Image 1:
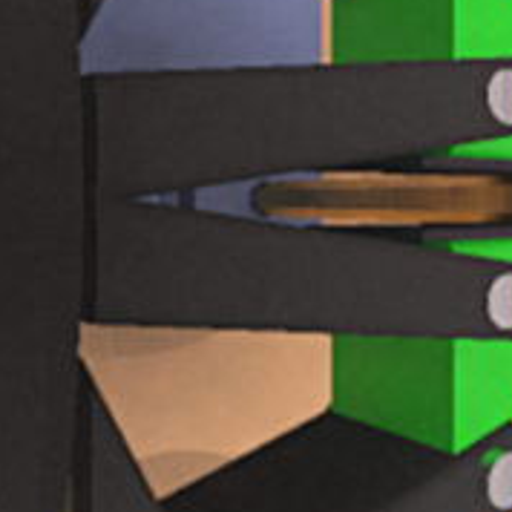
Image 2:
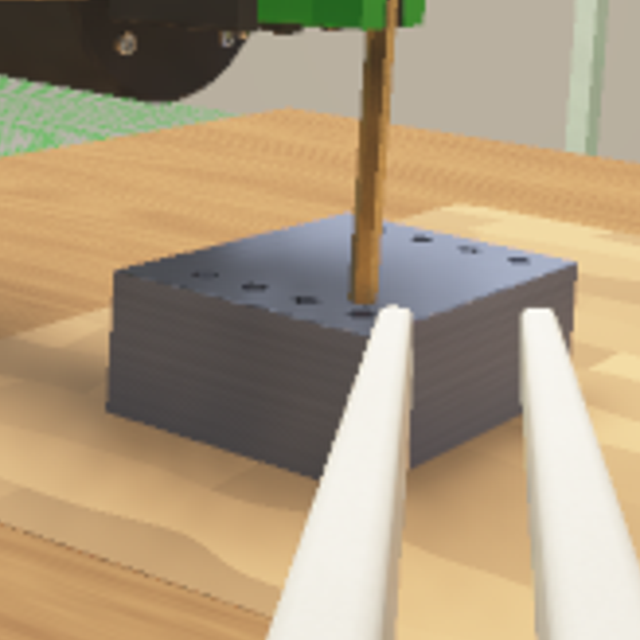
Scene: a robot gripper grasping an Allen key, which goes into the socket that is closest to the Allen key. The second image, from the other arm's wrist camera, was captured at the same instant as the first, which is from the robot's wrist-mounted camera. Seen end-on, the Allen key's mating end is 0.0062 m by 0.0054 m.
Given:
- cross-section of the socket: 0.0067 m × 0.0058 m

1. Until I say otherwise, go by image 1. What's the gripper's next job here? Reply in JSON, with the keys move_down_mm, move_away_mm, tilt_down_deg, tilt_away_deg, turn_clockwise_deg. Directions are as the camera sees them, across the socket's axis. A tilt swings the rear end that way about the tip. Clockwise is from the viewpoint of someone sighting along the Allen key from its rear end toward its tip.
{"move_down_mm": 0.0, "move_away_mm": -0.1, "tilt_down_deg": 0, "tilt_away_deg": 0, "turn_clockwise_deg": 0}
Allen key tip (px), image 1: [272, 198]
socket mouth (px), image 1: [265, 198]
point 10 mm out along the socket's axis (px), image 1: [292, 198]
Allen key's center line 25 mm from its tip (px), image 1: [349, 198]
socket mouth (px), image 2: [361, 314]
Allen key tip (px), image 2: [362, 302]
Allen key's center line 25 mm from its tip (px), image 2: [370, 185]
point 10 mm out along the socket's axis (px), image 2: [364, 267]
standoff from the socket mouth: 2.6 mm
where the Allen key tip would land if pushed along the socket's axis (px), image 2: [361, 314]
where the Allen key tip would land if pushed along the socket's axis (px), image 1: [265, 198]
